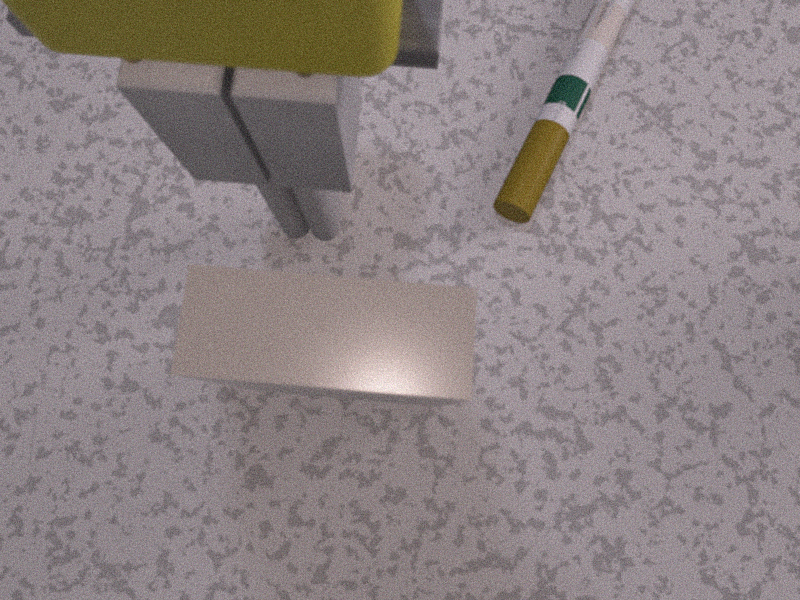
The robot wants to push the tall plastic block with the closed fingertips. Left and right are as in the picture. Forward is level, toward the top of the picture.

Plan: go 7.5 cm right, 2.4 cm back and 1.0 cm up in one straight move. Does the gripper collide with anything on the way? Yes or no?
No
